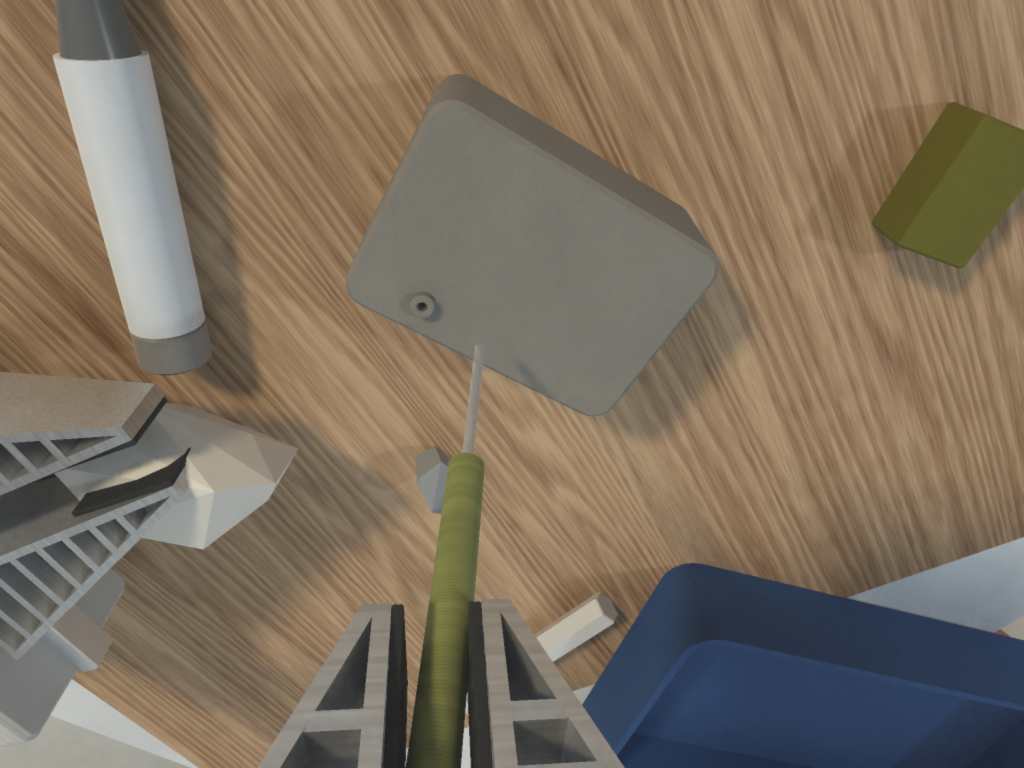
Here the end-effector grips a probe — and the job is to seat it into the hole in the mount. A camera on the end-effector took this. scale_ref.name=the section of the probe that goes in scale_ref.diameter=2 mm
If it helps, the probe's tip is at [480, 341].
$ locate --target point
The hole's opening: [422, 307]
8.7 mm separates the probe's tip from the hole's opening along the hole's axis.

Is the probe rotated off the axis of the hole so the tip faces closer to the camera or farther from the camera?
closer
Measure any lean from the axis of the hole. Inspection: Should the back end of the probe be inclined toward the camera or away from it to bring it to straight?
The back end should be inclined 3° toward the camera.
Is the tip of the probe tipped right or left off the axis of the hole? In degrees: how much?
2° right
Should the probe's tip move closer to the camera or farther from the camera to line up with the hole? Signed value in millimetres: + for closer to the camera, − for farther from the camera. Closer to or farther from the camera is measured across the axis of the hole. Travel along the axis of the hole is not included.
+1.9
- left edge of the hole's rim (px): [417, 307]
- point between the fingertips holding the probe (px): [436, 642]
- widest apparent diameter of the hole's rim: 10 px
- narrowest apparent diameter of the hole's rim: 9 px
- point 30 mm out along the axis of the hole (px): [408, 377]
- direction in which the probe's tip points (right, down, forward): [0.03, -0.58, 0.82]
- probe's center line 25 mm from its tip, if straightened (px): [477, 405]
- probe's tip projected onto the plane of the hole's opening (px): [481, 322]
